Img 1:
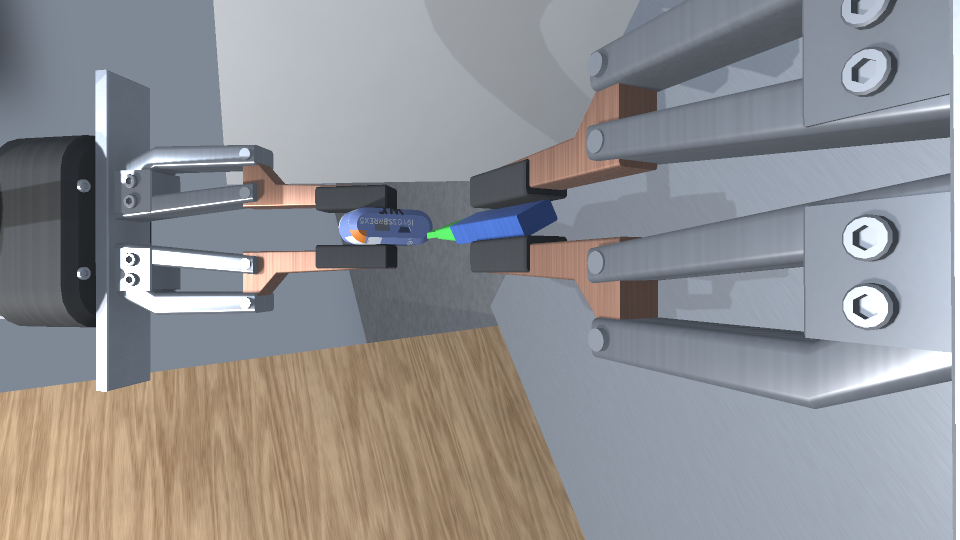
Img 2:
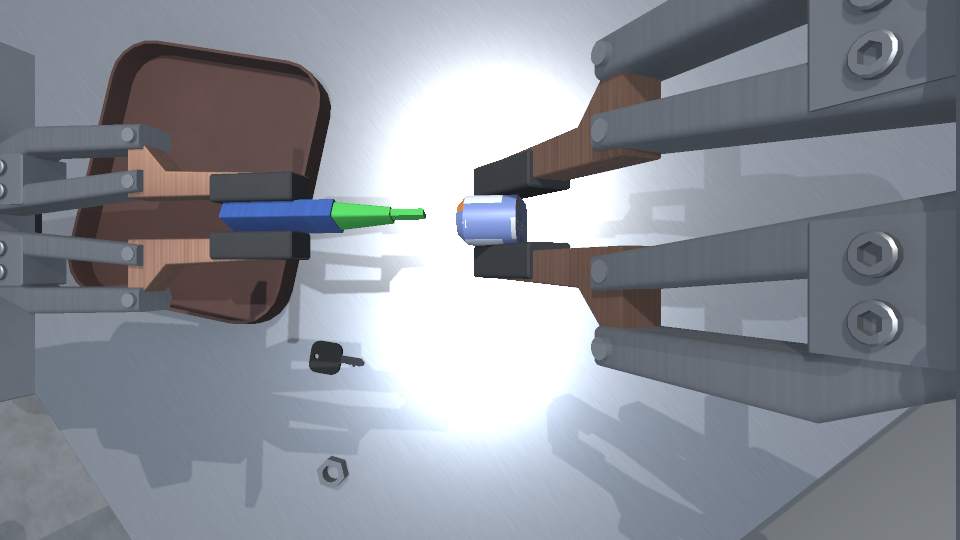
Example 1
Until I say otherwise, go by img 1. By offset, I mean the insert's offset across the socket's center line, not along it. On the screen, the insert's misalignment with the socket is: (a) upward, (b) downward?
(b) downward
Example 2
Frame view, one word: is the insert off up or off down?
down
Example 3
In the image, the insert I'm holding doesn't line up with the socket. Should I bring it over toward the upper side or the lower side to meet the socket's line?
upper
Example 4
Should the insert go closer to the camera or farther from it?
Closer
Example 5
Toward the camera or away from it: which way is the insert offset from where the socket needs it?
Away
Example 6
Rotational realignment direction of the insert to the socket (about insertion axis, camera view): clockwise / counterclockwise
clockwise
